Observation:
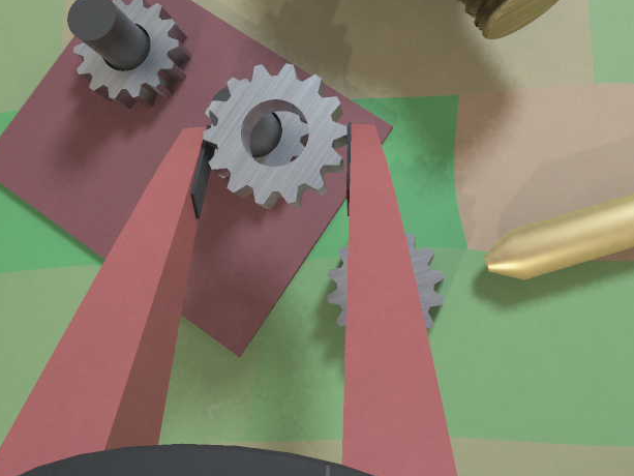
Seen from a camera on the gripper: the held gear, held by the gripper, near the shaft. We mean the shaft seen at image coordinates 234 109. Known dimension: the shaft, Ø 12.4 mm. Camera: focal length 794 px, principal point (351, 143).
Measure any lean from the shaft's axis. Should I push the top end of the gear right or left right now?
Left

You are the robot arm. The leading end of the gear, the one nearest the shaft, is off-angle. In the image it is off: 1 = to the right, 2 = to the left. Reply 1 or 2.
2

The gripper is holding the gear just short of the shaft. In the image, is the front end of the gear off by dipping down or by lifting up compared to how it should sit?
up

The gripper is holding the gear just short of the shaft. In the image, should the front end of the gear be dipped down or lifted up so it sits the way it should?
down

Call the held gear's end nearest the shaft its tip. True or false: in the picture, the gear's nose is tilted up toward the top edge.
True

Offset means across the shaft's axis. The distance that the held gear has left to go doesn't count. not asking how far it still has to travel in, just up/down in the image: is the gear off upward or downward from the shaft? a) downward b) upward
a

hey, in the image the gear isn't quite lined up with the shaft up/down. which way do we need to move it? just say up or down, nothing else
up

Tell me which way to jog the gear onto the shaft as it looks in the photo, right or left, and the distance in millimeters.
Left, 13.0 millimeters
